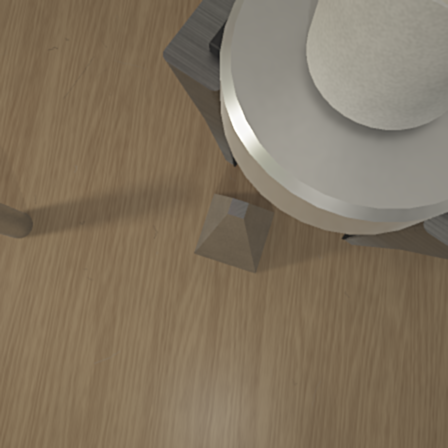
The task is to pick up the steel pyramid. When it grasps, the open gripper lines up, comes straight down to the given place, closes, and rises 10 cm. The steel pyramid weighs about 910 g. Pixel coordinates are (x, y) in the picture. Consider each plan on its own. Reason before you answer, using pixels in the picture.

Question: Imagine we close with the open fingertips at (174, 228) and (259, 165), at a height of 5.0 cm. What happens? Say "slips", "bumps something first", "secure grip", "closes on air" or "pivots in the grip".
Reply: Way in: clear.
The fingers overlap it by 1.7 cm from their tips.
They meet a corner or a slope.
That's too steep for friction to hold.
Answer: slips

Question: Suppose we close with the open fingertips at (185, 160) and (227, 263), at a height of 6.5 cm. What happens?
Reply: Way in: clear.
The fingers overlap it by 2.3 cm from their tips.
They meet a corner or a slope.
That's too steep for friction to hold.
Answer: It slips out as the fingers close.
